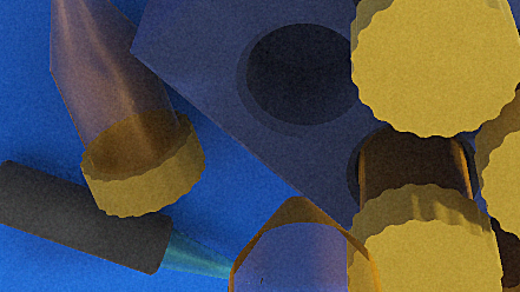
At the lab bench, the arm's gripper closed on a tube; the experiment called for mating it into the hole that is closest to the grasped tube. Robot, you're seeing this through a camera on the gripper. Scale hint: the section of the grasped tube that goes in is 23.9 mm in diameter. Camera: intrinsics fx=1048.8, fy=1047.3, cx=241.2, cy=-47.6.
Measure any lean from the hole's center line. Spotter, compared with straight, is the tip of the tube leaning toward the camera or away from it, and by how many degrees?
Away from the camera, 5.5°
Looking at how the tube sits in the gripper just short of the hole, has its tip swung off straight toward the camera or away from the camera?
Its tip has swung 5.5° away from the camera.
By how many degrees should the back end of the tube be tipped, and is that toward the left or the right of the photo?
4.6°, toward the left.
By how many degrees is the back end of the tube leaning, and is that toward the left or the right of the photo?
4.6°, toward the right.
